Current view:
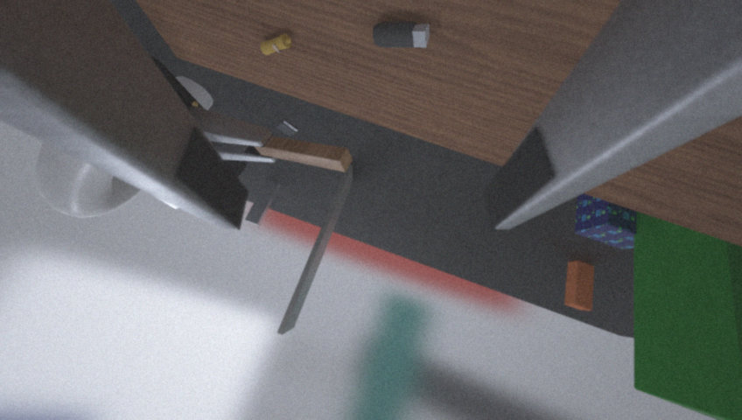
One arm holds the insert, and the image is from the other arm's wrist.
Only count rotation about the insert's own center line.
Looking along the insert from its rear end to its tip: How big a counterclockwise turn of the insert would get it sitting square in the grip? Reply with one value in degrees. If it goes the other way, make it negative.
0
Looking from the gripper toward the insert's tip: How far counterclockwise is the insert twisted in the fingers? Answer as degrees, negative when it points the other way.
0
